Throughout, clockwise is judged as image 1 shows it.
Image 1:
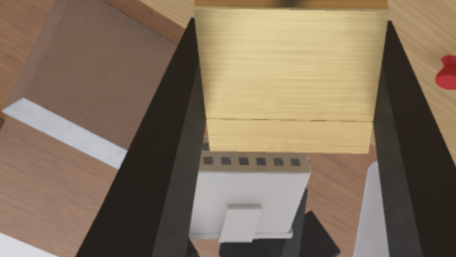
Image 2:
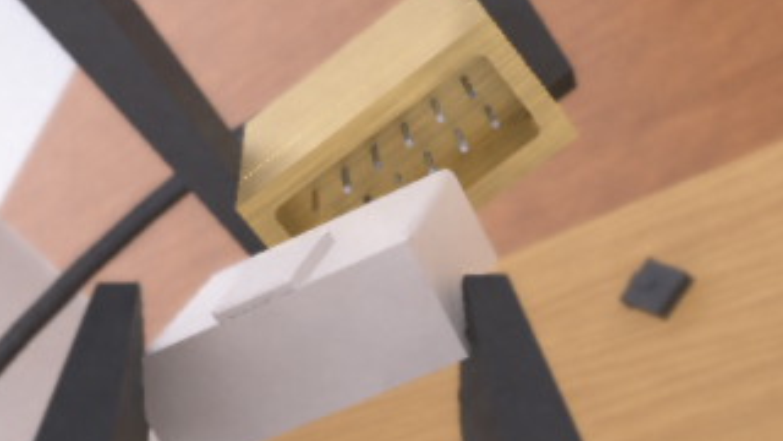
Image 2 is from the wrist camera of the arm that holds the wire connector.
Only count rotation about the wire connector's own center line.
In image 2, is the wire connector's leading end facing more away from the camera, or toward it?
away
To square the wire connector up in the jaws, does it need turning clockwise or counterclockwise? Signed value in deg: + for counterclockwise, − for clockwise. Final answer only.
27.5
